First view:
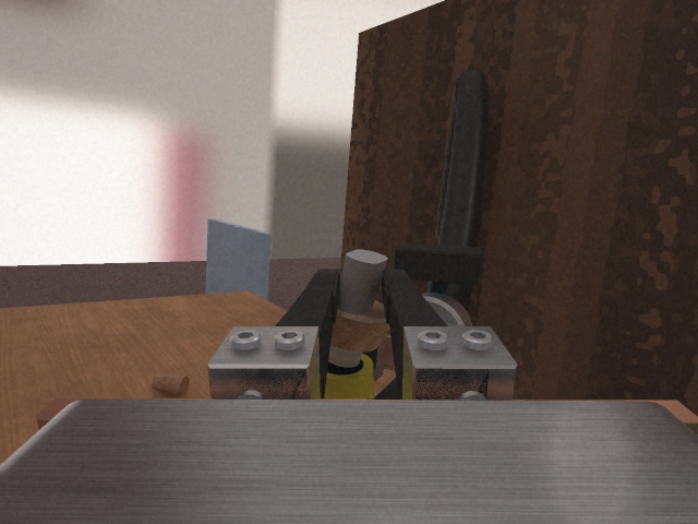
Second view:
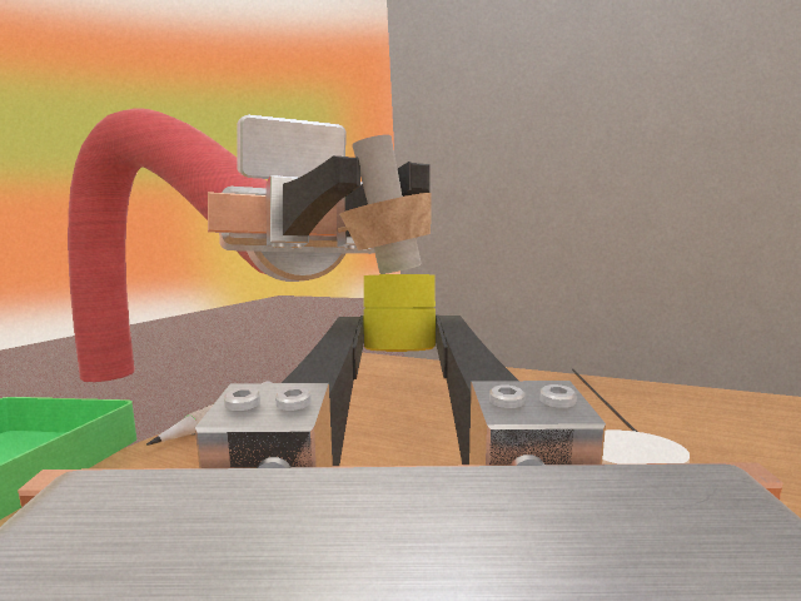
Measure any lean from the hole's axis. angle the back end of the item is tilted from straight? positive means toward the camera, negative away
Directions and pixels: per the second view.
+7°
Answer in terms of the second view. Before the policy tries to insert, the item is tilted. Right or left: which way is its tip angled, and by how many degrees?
Right, 12 degrees
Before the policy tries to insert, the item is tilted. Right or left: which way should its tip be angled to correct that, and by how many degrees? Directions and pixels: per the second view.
Left, 12 degrees
